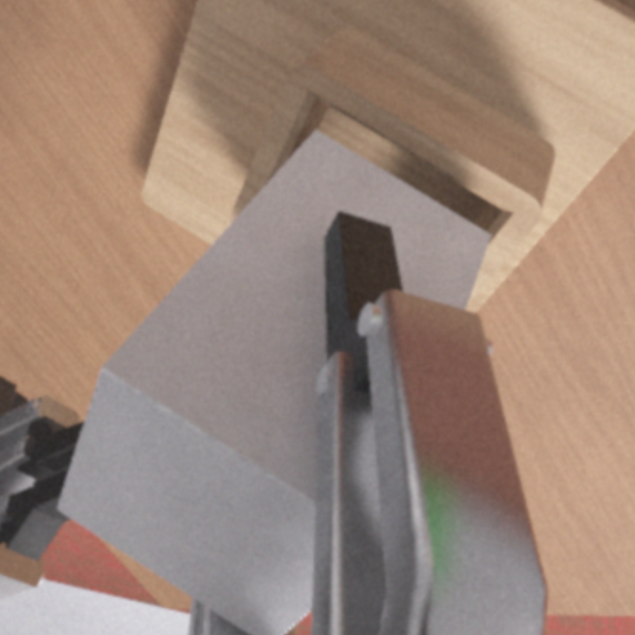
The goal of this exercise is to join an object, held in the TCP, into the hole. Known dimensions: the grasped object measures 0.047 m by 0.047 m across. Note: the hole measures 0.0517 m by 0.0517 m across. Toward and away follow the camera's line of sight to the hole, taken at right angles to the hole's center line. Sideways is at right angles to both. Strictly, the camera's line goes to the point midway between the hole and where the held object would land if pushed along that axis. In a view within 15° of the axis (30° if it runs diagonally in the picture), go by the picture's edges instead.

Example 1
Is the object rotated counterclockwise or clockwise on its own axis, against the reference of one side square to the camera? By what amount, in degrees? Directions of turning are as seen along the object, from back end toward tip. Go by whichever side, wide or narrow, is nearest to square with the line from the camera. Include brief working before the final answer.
Across its tip, its midline runs from (281, 202) to (440, 299)
Square to the camera, that would run from (280, 203) to (441, 297)
So it's rolled about 1° clockwise
Answer: clockwise, 1 degree
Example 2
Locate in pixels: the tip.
(360, 250)
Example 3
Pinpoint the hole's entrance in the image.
(360, 233)
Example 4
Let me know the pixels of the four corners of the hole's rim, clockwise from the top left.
(312, 101), (502, 214), (399, 344), (244, 248)
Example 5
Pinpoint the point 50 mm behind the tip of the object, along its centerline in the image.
(282, 380)
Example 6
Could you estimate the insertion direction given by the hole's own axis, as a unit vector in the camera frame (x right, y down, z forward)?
[0.39, -0.55, 0.74]
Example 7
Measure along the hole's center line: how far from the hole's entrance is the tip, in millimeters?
6.2 mm
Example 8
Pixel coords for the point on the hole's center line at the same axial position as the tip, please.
(352, 245)
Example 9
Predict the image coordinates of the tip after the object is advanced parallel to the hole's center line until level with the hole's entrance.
(367, 237)
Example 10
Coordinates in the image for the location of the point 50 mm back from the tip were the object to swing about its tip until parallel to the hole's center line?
(282, 380)
